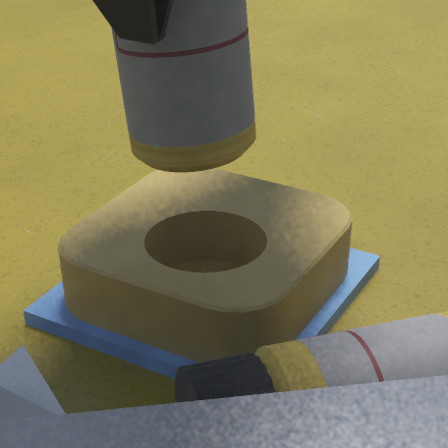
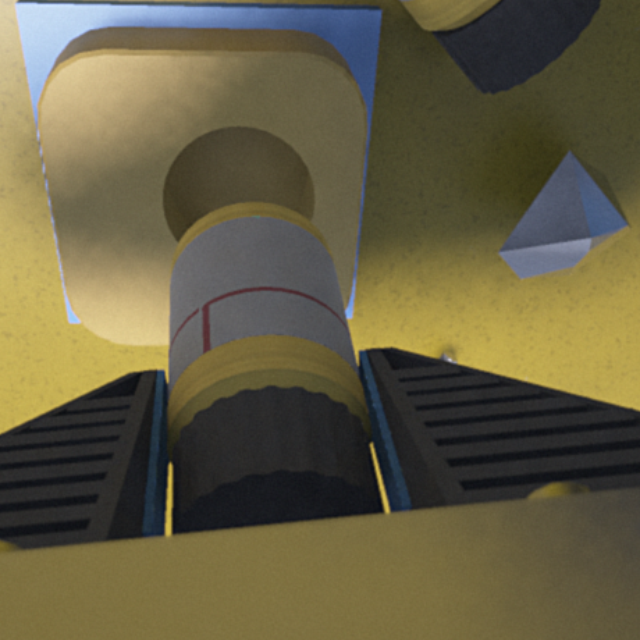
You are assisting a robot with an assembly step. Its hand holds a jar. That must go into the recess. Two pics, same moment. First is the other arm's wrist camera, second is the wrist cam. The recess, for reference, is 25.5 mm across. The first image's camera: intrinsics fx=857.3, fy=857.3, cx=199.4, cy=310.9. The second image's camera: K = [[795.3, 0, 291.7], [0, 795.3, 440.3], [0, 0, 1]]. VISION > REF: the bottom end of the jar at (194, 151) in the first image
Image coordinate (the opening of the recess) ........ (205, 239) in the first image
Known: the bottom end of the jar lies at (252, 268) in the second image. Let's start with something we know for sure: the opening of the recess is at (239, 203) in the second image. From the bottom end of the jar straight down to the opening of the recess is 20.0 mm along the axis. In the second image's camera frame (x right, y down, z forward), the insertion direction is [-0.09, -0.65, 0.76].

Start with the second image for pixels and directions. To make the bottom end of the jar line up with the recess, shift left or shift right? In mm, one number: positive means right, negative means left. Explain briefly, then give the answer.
Leading end at (252, 268), recess at (239, 203)
Gap along the axis ≈ 20.0 mm
Pushed straight in, it lands at (246, 211)
Its miss has a component of 6.2 px right
Scale that way ≈ 5.96 px/mm
Offset = 6.2 / 5.96 = 1.0 mm
Final answer: -1.0

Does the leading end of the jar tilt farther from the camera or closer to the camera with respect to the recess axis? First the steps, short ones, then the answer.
If it were straight, the jar would be seen about 28° from end-on
It's seen about 34° from end-on
Its rear end leans 34 - 28 = 6° farther from the camera, so its leading end points closer to the camera
Final answer: closer

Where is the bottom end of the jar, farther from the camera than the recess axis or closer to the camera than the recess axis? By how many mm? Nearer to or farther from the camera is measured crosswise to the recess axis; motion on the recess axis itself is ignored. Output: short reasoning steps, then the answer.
The second image: leading end at (252, 268), recess at (239, 203)
The first image: leading end at (194, 151), recess at (205, 239)
Let g be the gap along the axis, d the offset away from the second image's camera, and s the offset to the right in the second image
s ≈ 1.0 mm
In the second image it looks 9.4 mm out along the axis: 0.4 g + 0.91 d - 0.01 s = 9.4
In the first image it looks 17.1 mm out along the axis: 0.87 g + 0.22 d - 0.45 s = 17.1
Solving: g = 19.8 mm, d = 1.7 mm
Final answer: 1.7 mm farther
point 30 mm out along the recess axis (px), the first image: (203, 100)
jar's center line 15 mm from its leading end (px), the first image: (185, 74)
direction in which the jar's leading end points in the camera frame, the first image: [0.11, 0.84, 0.53]
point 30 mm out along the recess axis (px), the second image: (247, 294)
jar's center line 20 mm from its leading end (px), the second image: (261, 354)
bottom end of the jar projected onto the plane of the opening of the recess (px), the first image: (196, 240)
